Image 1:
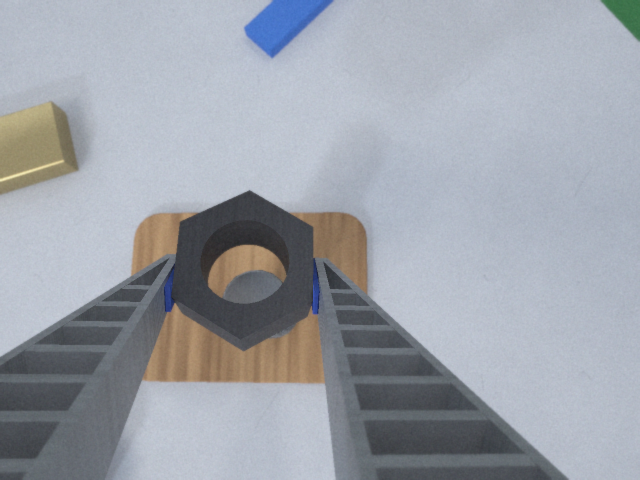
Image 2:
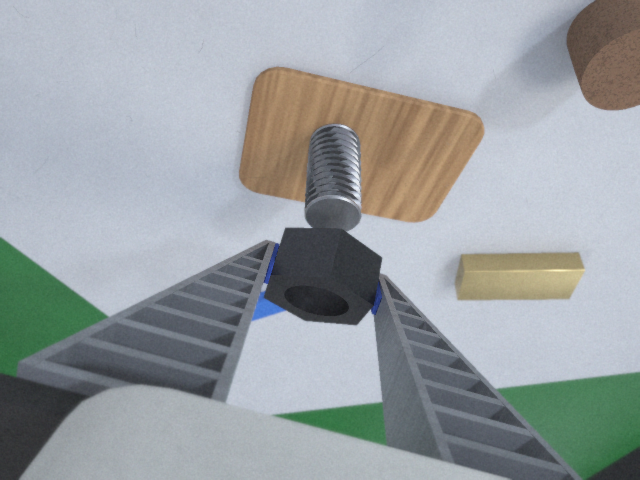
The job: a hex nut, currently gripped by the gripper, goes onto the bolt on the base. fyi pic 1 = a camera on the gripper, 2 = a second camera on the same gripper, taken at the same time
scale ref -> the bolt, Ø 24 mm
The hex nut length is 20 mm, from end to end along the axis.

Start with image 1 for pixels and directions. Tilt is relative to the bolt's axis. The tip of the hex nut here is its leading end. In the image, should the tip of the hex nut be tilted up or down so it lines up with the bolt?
up
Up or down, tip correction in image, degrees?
Up 10°
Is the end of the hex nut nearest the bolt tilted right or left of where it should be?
left
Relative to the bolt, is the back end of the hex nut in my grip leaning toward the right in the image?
Yes
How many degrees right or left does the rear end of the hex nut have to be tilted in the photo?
8° left.
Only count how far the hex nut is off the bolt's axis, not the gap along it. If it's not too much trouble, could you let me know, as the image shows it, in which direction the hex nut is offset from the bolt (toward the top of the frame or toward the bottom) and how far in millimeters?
Toward the top of the frame, 5.8 mm
